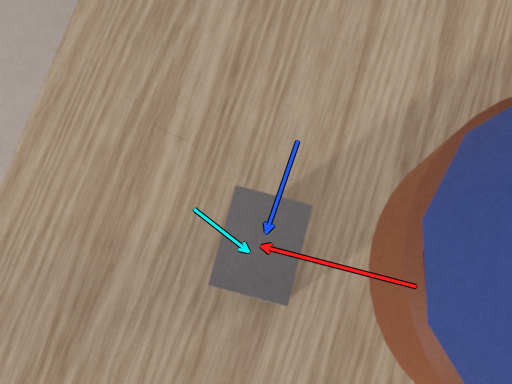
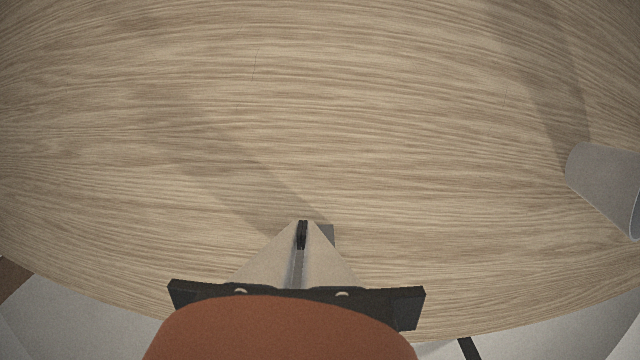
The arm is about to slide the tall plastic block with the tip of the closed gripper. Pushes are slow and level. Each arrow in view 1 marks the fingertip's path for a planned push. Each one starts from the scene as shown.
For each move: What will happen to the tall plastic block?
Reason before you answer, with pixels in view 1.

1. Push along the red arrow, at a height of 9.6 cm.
Center of mass: [260, 254]
Path: [415, 286] to [262, 246]
The push is 9.6 cm up, and the edge of the base is 1.7 cm past the center of mass.
Tipping takes table friction over about 0.2, and most tables have more.
Answer: It starts to tip over.

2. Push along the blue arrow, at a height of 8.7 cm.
Center of mass: [260, 254]
Path: [297, 141] to [266, 232]
The push is 8.7 cm up, and the edge of the base is 2.2 cm past the center of mass.
Tipping takes table friction over about 0.3, and most tables have more.
Answer: It starts to tip over.
